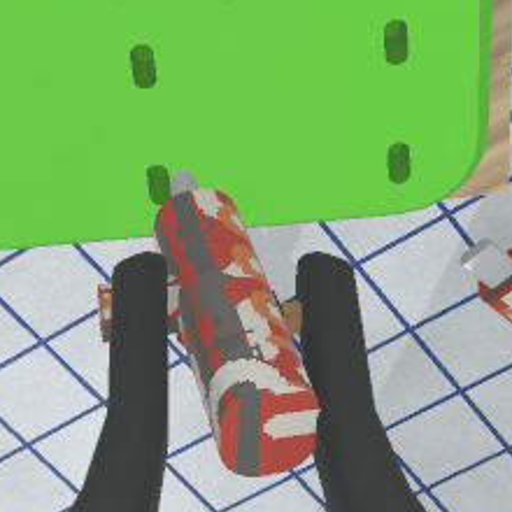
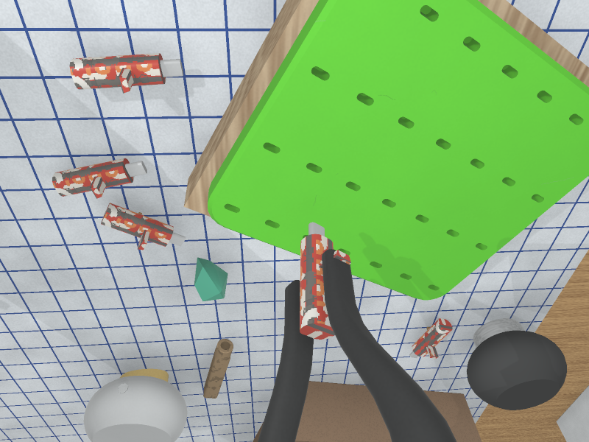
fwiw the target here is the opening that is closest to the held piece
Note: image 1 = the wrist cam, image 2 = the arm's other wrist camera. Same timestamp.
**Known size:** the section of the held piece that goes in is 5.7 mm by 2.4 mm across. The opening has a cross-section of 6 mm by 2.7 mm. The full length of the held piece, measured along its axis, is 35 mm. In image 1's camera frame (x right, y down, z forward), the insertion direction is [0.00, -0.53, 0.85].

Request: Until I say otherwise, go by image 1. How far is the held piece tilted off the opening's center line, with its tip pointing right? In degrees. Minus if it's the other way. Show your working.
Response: Tip at (182, 193)
30 mm back along its center line: (255, 393)
If it were straight, that would be at (188, 403)
The difference has a component of 67.5 px right
At about 12.11 px/mm, that's 67.5 / 12.11 = 5.6 mm
Its back end leans asin(5.6 / 30) = 11° that way, so its tip points left
Final answer: -11
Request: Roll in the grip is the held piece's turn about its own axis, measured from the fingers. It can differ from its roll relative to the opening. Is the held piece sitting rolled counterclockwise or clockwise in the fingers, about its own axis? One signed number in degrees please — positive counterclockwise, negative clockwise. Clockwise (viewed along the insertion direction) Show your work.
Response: Across its tip, its midline runs from (170, 194) to (193, 192)
Square in the fingers, that would run from (170, 194) to (193, 192)
So it's rolled about 0°
Final answer: 0
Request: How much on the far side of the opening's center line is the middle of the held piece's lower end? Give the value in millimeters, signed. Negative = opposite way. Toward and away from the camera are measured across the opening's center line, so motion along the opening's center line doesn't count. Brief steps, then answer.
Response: Image 1: tip at (182, 193), opening at (143, 66)
Image 2: tip at (316, 226), opening at (314, 168)
Let g be the gap along the axis, d the offset away from image 1's camera, and s the offset to the right in image 1
s ≈ 4.1 mm
In image 1 it looks 12.7 mm out along the axis: 0.5 g + 0.86 d - 0.02 s = 12.7
In image 2 it looks 17.7 mm out along the axis: 0.58 g - 0.61 d + 0.54 s = 17.7
Solving: g = 26.3 mm, d = -0.4 mm
Final answer: -0.4
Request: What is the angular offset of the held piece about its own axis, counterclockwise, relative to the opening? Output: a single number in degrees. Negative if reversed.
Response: -6
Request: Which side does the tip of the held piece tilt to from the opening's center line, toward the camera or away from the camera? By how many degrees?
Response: away, 1 degree
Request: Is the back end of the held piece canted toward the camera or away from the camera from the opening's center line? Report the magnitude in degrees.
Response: toward, 1 degree
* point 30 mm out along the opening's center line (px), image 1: (141, 220)
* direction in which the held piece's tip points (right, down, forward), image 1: [-0.19, -0.50, 0.84]
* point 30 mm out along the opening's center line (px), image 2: (325, 226)
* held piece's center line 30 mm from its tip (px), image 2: (318, 315)
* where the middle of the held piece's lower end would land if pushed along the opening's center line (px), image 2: (307, 176)
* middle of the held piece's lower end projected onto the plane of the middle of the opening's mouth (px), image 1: (178, 63)
